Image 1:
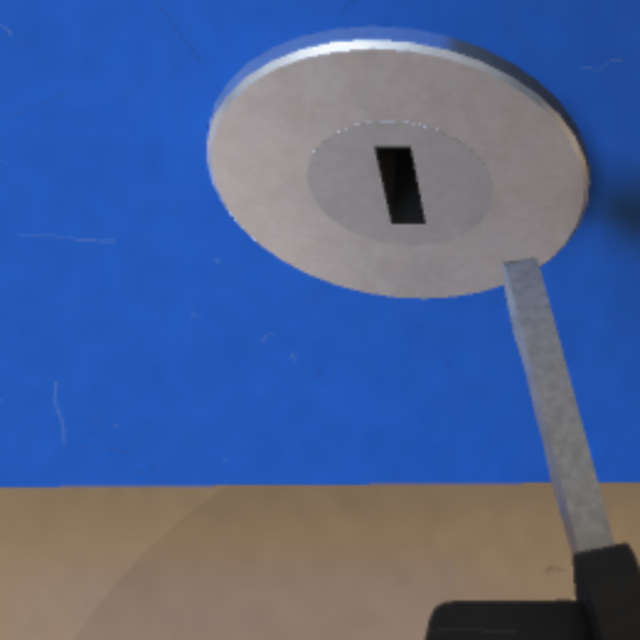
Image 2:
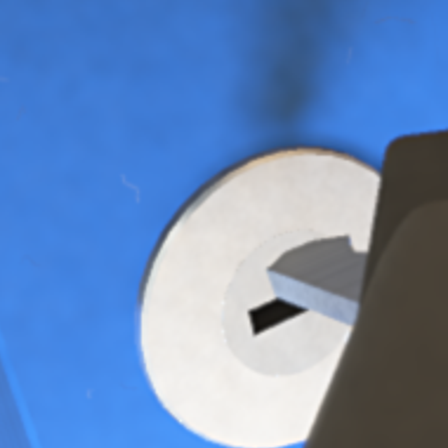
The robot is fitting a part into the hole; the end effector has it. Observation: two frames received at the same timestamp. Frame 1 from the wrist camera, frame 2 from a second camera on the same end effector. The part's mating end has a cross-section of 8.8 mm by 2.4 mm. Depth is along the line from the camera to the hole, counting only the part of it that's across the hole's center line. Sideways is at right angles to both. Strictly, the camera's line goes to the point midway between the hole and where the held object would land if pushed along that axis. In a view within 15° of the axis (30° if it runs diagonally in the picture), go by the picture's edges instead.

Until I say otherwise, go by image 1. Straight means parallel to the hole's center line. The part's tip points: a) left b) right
a
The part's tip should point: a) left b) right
b
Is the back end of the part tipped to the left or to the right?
right
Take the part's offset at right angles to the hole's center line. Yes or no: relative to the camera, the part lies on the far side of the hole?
No
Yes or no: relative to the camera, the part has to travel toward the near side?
No
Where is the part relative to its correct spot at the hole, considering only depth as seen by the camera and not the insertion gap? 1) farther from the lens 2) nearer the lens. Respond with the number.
2
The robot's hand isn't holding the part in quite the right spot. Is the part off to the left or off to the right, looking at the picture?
It's off to the right.
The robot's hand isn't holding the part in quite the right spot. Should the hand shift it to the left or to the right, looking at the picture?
It should shift it to the left.
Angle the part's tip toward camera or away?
toward
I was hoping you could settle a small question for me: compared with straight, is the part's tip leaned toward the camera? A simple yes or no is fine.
No
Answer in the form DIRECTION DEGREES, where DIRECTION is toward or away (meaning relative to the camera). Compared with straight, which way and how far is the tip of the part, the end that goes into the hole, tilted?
away 5.7
